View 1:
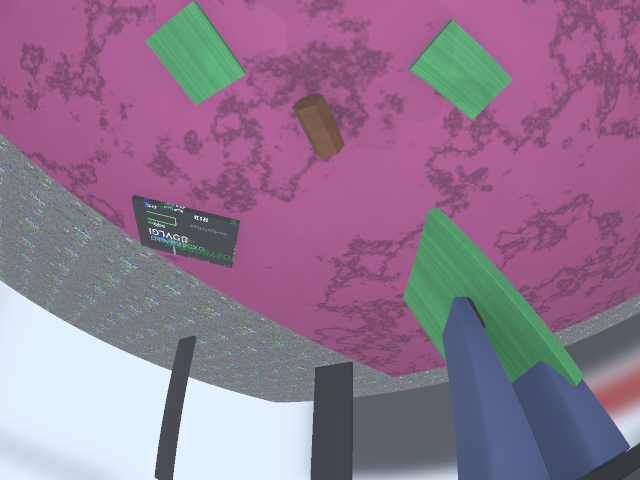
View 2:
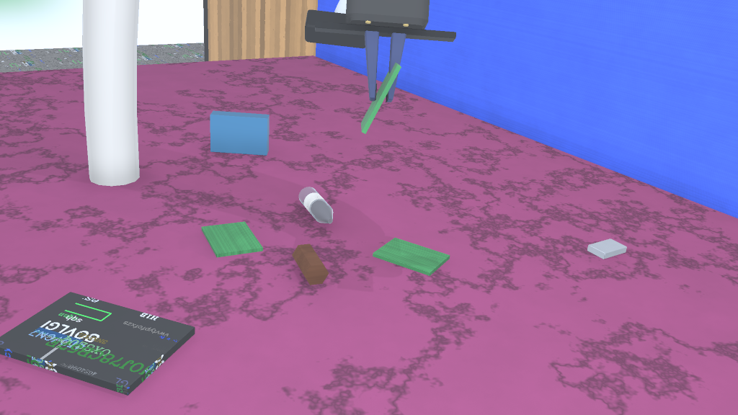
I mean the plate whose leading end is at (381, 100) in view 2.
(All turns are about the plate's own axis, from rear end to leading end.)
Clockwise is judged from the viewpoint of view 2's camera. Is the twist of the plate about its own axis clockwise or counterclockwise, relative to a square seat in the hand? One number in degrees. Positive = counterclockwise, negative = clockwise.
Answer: -24

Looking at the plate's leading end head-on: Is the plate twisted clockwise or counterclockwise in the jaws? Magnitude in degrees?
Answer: Clockwise, 24°

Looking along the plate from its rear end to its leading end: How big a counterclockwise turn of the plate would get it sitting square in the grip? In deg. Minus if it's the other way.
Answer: -24

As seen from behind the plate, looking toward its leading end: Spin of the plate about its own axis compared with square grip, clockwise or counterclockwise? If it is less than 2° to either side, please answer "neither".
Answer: Counterclockwise
